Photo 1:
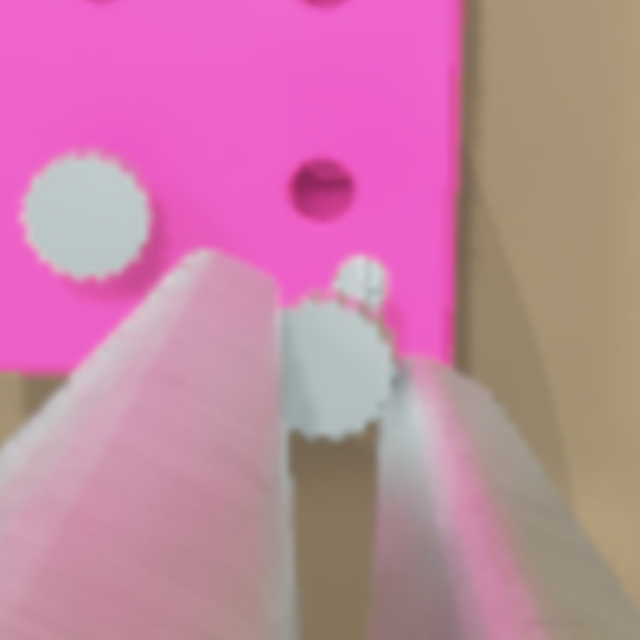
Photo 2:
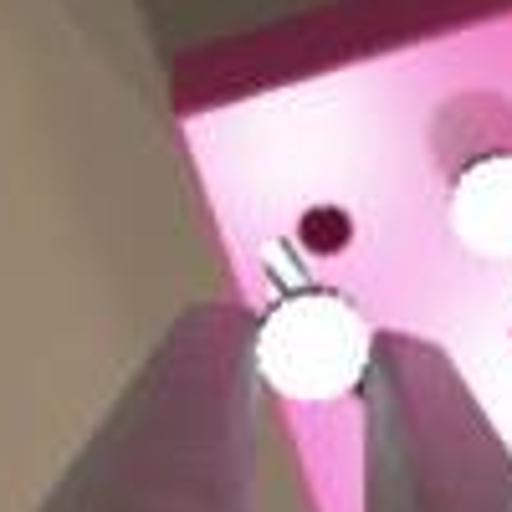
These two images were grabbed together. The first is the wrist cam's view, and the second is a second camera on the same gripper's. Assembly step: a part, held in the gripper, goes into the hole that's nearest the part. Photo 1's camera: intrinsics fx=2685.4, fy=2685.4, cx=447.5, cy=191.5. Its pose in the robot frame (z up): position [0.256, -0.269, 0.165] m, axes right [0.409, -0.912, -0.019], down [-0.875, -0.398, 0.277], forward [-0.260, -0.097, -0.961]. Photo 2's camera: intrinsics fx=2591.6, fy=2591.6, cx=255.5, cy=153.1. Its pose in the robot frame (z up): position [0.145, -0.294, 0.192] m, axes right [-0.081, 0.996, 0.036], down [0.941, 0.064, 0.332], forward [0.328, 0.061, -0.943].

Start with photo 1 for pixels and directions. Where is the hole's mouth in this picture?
x=322, y=193
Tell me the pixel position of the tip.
x=362, y=282
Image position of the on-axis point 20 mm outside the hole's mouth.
x=296, y=302
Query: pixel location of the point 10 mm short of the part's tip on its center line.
x=338, y=335
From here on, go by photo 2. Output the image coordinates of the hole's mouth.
x=324, y=229
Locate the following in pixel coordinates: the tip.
x=282, y=255
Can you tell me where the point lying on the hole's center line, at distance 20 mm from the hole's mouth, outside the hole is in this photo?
x=343, y=339
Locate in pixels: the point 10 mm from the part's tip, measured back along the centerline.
x=302, y=311
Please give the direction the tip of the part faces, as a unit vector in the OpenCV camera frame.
[-0.12, -0.33, 0.93]
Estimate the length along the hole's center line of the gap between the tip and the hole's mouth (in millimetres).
9
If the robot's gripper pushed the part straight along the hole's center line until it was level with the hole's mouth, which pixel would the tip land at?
x=277, y=211
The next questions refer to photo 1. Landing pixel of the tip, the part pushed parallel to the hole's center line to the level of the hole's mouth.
x=370, y=235
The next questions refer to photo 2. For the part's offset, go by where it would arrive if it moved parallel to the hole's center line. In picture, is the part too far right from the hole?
No
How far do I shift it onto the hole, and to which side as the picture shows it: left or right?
3 mm to the right
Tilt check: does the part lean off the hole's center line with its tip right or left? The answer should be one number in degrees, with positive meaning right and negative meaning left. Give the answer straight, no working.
-4.7
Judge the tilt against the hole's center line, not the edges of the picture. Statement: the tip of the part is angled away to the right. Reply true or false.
false
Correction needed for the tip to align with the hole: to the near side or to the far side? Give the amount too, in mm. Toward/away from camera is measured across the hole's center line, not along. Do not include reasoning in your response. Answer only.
2 mm to the far side
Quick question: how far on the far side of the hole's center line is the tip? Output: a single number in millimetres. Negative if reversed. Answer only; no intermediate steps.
-2
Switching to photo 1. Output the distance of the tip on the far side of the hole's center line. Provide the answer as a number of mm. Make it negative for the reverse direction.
+2
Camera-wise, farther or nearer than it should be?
Farther
